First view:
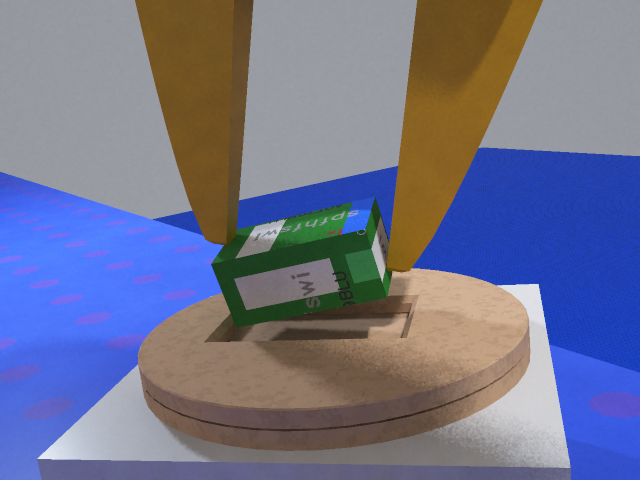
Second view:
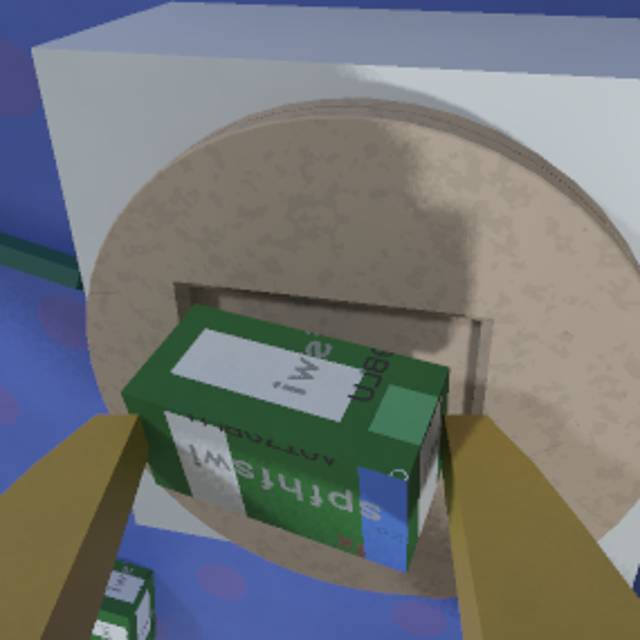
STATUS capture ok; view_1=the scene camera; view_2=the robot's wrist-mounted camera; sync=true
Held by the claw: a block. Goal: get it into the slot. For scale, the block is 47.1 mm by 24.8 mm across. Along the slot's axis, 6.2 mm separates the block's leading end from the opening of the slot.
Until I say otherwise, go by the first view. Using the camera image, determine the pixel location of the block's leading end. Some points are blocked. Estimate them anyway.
(317, 293)
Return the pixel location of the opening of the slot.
(315, 317)
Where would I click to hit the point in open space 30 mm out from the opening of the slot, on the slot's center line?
(304, 221)
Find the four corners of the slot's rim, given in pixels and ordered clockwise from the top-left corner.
(245, 302), (412, 296), (400, 335), (212, 339)
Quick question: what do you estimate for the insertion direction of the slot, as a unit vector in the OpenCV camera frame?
[0.11, 0.96, 0.24]
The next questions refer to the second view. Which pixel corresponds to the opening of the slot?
(328, 380)
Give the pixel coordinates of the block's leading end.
(320, 382)
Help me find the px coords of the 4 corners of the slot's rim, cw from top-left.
(184, 291), (481, 326), (466, 465), (202, 424)
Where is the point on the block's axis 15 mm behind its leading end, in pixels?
(283, 448)
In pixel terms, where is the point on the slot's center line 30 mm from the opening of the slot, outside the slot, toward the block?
(281, 503)
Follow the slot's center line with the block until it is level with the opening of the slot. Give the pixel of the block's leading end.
(328, 362)
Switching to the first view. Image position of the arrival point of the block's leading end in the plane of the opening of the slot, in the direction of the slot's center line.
(319, 312)
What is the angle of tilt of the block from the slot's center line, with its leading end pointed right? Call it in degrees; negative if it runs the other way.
+12
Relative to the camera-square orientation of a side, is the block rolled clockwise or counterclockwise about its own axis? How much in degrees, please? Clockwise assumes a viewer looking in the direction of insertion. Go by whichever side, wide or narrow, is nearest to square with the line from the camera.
19 degrees clockwise
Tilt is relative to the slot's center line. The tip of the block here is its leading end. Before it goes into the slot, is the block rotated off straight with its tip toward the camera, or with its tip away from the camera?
It's rotated with its tip away from the camera.
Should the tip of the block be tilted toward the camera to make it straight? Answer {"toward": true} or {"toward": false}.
{"toward": true}
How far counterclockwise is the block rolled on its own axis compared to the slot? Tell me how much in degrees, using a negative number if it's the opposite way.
0
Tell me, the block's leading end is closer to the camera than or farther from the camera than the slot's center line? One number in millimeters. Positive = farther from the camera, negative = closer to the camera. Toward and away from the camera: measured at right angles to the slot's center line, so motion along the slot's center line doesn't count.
+4
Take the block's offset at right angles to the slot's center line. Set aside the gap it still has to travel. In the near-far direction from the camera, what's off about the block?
It's too far from the camera.
